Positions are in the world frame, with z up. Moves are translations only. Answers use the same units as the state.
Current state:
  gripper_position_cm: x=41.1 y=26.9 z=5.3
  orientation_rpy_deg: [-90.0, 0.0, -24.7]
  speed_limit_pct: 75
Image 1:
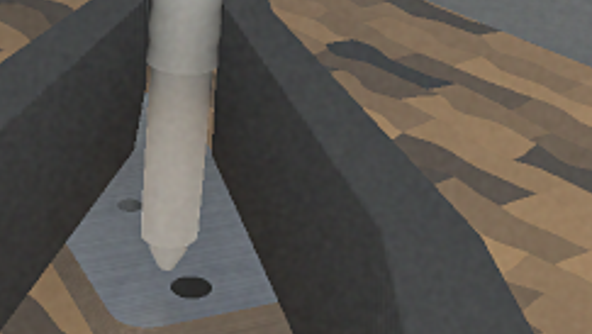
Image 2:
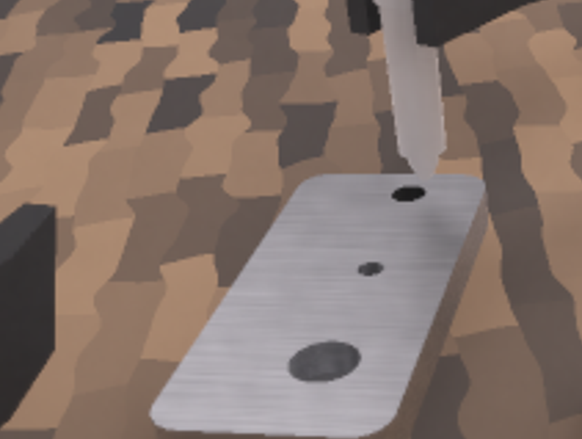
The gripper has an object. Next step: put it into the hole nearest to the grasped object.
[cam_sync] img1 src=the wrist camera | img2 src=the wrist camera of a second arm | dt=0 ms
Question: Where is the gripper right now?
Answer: x=41.1 y=26.9 z=5.3
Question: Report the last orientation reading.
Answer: [-90.0, 0.0, -24.7]
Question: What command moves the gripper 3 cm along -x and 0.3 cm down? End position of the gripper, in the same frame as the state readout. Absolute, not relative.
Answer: x=38.1 y=26.9 z=5.0
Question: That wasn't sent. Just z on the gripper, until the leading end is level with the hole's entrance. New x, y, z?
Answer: x=41.1 y=26.9 z=4.9
